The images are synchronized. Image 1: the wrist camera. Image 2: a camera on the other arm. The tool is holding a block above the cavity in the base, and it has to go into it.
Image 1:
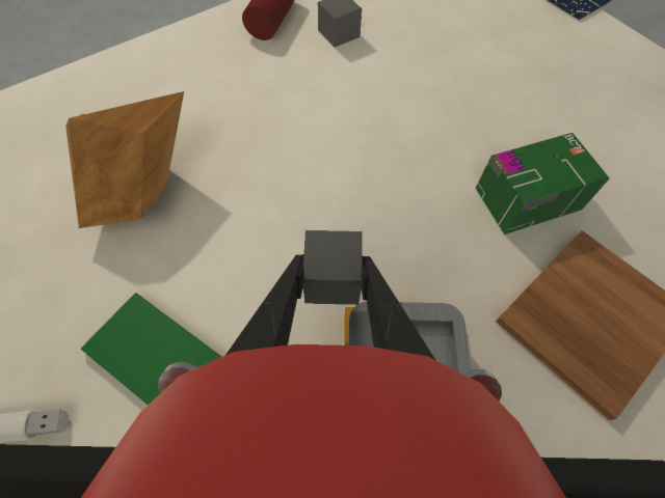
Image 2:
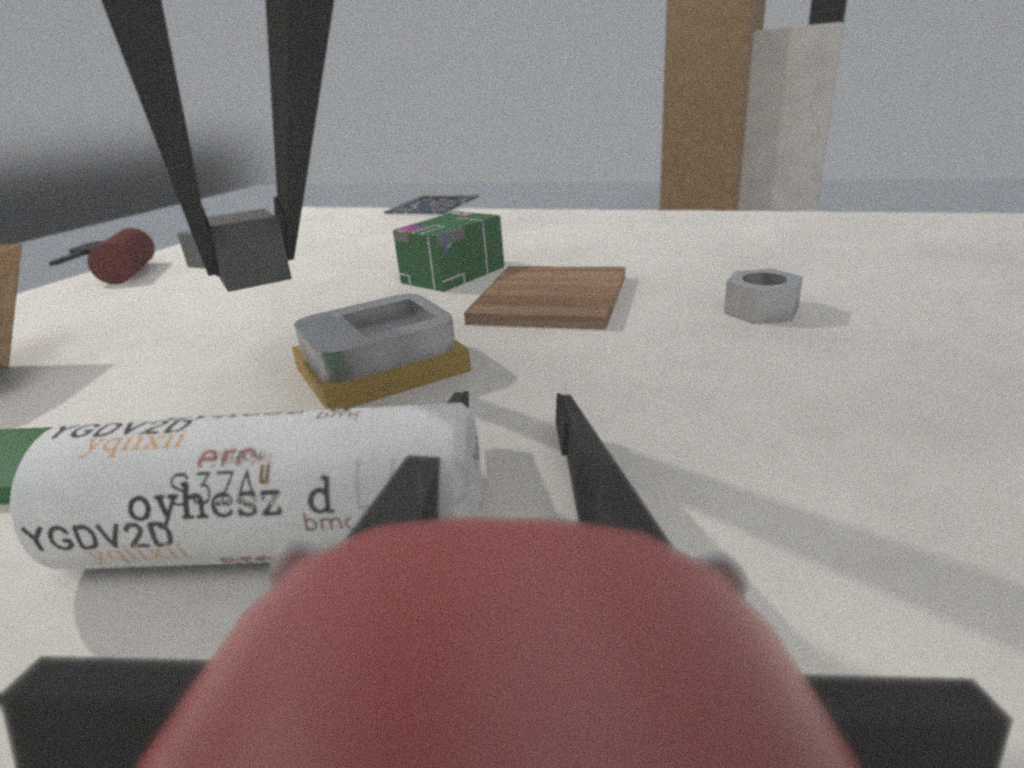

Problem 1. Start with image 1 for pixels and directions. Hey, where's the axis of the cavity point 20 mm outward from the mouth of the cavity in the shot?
[433, 336]

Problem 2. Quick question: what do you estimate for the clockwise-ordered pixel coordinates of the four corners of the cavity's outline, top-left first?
[389, 319], [452, 321], [460, 386], [392, 384]

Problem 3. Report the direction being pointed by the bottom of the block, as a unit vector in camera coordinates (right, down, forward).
[-0.01, 0.48, 0.88]

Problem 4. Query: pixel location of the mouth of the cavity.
[423, 351]

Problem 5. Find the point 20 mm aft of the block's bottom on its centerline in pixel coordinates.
[332, 256]

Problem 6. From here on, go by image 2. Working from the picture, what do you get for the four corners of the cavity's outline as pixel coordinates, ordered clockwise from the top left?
[341, 315], [409, 298], [438, 317], [364, 336]

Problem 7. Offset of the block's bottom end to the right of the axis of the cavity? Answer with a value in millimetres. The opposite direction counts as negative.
-41

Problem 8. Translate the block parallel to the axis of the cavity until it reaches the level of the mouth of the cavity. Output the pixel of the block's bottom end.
[266, 323]

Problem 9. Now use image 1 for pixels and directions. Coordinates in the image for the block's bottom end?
[332, 280]

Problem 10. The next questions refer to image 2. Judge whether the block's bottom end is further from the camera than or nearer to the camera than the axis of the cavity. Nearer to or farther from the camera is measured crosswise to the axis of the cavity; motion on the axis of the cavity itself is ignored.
Further

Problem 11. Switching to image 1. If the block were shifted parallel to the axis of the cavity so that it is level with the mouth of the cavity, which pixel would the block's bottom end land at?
[331, 296]

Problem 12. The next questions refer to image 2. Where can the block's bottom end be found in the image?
[255, 279]

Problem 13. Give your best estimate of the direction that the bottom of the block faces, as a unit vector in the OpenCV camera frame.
[0.07, 0.89, 0.44]

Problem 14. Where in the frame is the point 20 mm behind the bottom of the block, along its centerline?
[239, 220]

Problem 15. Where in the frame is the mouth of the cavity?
[388, 316]

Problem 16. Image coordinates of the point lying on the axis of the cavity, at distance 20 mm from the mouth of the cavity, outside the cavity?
[379, 260]

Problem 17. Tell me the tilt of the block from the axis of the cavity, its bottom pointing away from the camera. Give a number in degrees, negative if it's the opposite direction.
0

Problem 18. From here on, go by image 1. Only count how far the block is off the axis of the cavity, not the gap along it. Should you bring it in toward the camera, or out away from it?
In toward the camera
